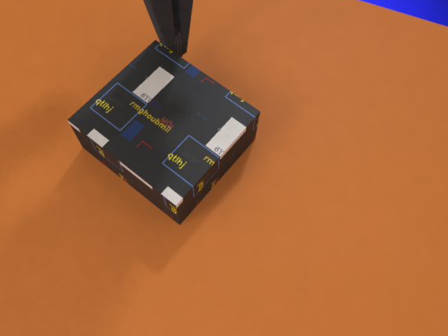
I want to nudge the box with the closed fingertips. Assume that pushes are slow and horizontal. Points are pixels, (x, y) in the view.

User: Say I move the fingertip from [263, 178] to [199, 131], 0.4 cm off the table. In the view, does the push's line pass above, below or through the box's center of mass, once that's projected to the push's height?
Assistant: Above it

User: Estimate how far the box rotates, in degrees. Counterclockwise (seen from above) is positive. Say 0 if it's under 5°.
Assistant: 13
